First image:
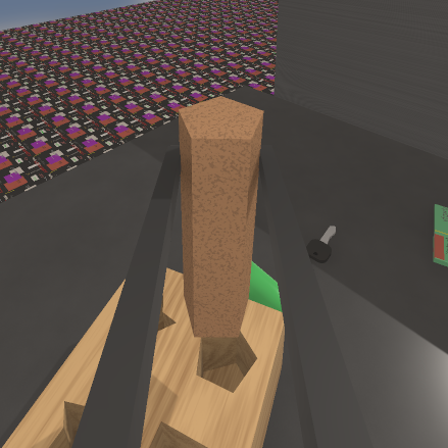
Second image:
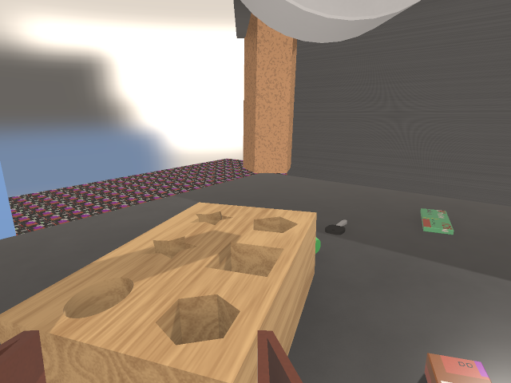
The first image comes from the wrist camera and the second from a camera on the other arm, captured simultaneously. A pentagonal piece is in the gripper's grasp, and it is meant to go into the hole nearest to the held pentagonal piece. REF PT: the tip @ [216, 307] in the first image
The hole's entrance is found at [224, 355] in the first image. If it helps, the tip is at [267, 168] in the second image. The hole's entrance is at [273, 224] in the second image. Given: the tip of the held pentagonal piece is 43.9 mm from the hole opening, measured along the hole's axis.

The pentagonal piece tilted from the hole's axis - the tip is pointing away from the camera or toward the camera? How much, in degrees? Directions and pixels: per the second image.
1° away
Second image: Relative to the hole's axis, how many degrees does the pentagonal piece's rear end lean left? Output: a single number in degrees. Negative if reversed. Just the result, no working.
-2
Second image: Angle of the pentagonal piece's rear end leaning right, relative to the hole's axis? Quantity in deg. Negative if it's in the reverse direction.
2
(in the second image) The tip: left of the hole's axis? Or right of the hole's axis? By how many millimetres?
4 mm left
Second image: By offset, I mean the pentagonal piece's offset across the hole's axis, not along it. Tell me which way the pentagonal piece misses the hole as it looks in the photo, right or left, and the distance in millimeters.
Left, 4 millimeters
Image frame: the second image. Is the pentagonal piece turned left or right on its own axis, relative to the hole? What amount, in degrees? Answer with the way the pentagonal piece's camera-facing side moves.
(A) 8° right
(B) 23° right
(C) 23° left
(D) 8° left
B
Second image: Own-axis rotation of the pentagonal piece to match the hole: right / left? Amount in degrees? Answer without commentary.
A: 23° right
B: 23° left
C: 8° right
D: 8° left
B
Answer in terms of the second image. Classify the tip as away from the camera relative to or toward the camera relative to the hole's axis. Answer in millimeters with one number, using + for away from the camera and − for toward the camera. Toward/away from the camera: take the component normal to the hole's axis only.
-1
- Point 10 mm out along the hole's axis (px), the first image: [224, 344]
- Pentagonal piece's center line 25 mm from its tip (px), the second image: [268, 134]
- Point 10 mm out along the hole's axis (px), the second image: [273, 212]
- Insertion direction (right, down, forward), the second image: [0.02, 0.97, 0.25]
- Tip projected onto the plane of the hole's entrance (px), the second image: [268, 224]
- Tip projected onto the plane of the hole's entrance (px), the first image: [217, 356]
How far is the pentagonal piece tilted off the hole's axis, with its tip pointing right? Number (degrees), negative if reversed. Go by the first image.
-2
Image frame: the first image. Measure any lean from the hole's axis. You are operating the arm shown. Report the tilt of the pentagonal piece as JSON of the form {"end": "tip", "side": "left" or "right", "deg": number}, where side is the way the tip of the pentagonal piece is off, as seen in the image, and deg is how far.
{"end": "tip", "side": "left", "deg": 2}
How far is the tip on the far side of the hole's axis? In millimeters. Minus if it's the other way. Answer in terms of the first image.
-1
